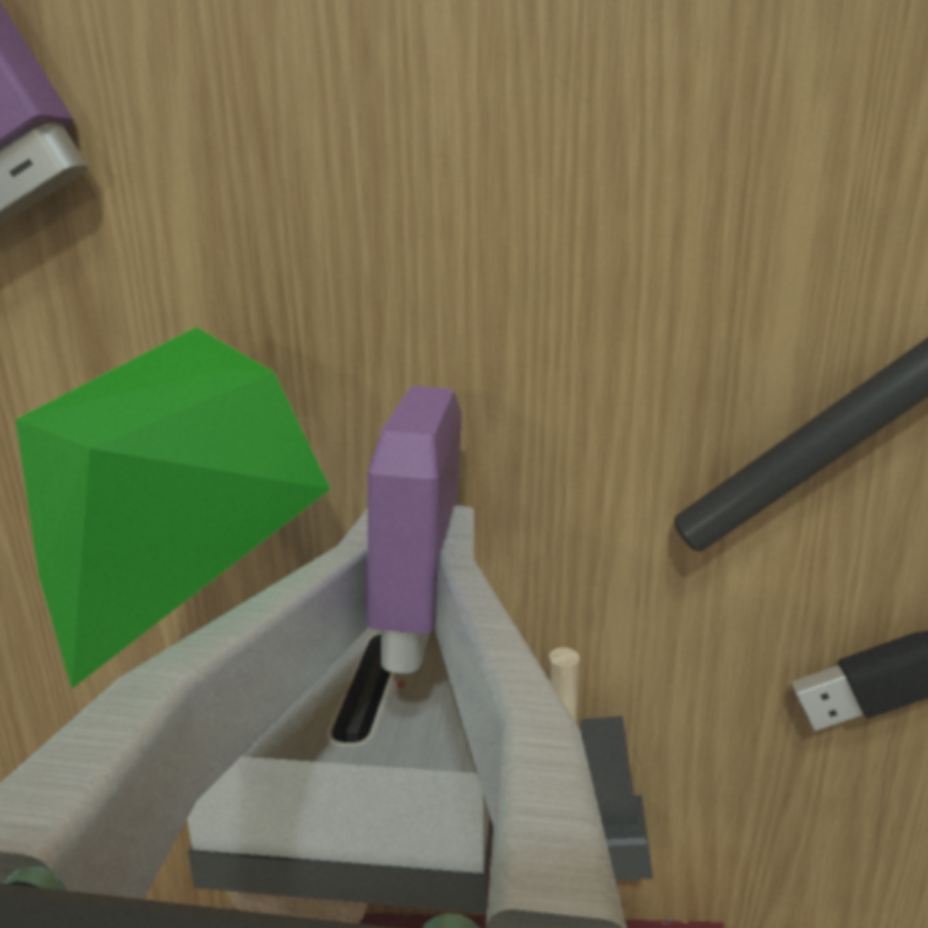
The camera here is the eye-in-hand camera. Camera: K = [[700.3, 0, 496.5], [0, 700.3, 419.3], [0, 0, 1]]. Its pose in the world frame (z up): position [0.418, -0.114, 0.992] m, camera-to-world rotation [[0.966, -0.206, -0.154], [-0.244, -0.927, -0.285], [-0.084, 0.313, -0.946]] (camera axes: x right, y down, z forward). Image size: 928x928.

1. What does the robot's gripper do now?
Tilt the held workpiece's back end 3 degrees left, pivoting on its leading end. Move the held workpiece 10.0 mm left and 2.9 mm farther from the camera. Then slide it straight in.
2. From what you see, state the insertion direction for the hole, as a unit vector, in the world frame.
[-0.25, -0.97, 0.00]
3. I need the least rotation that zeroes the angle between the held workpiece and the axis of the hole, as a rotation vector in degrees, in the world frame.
[0, 0, 3]
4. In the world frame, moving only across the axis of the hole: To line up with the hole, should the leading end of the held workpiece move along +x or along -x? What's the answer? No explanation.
-x
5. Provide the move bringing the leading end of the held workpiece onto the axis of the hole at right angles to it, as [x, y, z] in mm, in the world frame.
[-10.1, 2.6, -0.3]
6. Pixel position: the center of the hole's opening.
[369, 682]
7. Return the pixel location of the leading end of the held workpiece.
[414, 618]
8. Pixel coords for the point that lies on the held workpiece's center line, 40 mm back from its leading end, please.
[420, 435]
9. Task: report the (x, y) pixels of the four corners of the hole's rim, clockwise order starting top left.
[372, 633], [404, 634], [366, 744], [326, 741]
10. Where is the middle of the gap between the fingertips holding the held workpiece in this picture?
[422, 540]
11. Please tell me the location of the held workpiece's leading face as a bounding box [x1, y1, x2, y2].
[381, 574, 442, 673]
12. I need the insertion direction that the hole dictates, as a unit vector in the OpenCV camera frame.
[0.00, 0.95, 0.31]
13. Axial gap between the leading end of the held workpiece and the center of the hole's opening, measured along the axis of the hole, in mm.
16.8 mm
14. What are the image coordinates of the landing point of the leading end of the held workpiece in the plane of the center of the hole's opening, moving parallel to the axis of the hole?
[417, 686]
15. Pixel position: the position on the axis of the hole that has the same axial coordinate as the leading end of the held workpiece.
[365, 614]
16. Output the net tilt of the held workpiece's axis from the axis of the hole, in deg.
4 degrees
